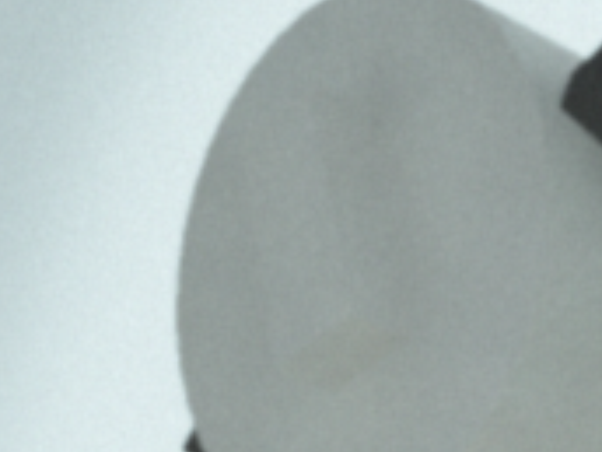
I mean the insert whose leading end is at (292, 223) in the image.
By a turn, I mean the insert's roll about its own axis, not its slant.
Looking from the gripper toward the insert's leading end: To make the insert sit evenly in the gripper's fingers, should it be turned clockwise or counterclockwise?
Clockwise

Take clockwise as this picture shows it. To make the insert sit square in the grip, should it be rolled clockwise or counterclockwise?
Counterclockwise

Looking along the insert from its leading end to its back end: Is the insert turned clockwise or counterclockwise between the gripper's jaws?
Clockwise

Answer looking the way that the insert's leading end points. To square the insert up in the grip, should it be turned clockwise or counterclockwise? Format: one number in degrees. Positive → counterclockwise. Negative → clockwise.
-5
